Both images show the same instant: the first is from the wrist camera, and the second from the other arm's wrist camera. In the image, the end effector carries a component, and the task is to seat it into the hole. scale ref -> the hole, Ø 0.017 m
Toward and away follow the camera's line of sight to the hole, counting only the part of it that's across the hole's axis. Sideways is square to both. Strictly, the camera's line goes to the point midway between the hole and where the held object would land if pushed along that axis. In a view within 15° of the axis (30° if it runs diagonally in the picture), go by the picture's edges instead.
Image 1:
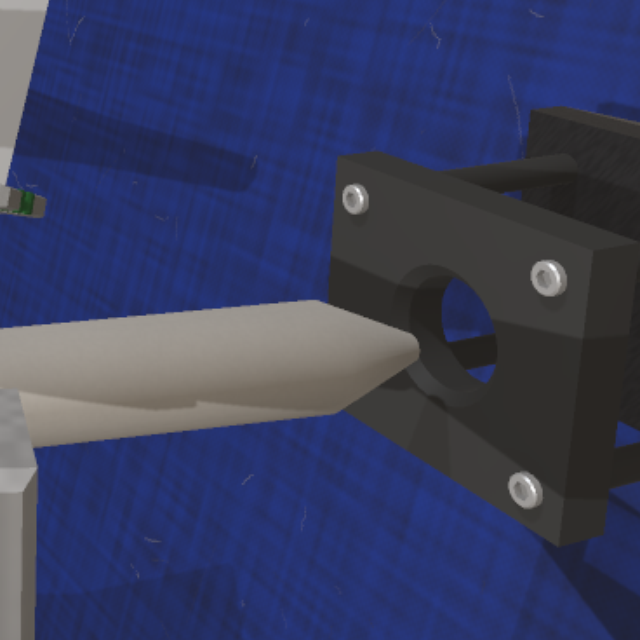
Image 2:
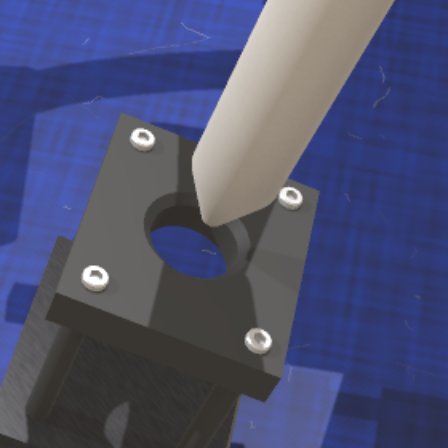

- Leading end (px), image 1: (411, 347)
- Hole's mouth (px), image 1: (441, 335)
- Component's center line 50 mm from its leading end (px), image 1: (81, 381)
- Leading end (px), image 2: (212, 217)
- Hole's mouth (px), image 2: (197, 235)
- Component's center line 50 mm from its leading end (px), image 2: (310, 35)
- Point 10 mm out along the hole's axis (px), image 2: (215, 199)
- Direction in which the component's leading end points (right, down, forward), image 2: [-0.25, 0.47, 0.85]
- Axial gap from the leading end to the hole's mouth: 6 mm
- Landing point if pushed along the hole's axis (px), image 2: (202, 236)
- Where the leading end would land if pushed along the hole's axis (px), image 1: (441, 341)
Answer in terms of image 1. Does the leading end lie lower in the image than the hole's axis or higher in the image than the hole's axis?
Lower
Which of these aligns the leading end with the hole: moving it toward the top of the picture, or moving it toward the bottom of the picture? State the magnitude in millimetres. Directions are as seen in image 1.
Up, 1 mm
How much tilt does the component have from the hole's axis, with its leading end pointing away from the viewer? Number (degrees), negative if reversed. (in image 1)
-7
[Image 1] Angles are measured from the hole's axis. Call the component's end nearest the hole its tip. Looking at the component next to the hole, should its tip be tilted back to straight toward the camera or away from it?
Its tip should be tilted back away from the camera.
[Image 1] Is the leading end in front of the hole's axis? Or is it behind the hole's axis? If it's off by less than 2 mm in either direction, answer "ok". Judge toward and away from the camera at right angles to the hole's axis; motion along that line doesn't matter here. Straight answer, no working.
ok
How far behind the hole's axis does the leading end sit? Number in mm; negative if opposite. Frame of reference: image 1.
0
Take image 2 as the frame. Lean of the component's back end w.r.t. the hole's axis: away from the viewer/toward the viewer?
Toward
